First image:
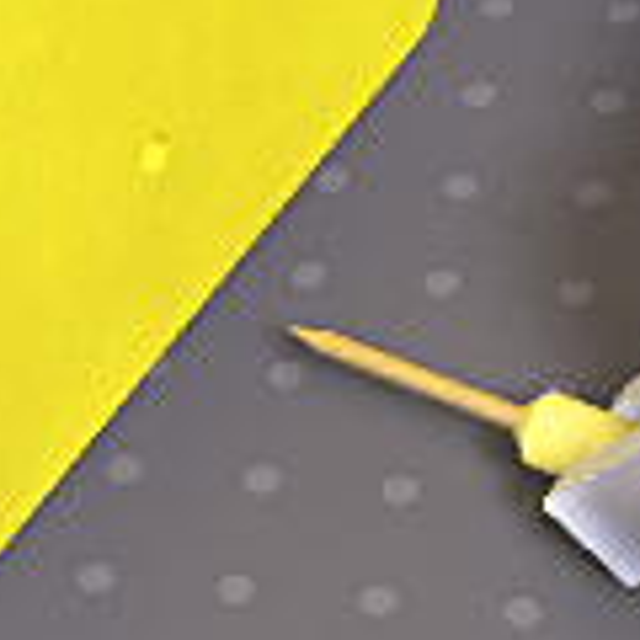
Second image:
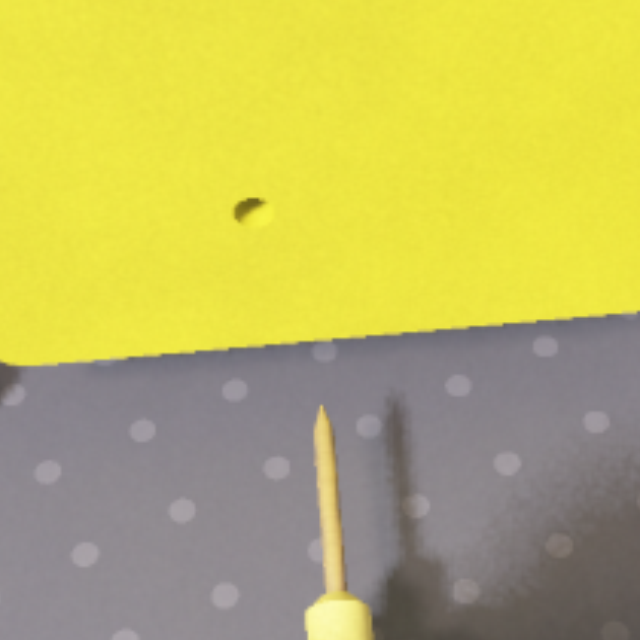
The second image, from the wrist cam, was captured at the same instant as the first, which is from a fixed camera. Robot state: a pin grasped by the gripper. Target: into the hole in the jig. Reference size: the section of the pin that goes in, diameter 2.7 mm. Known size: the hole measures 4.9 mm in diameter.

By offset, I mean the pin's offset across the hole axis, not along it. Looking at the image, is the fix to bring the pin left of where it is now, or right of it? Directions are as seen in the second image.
The fix is to bring it left.

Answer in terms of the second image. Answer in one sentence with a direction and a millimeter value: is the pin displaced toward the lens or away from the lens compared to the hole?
It is displaced 25.7 mm away from the lens.
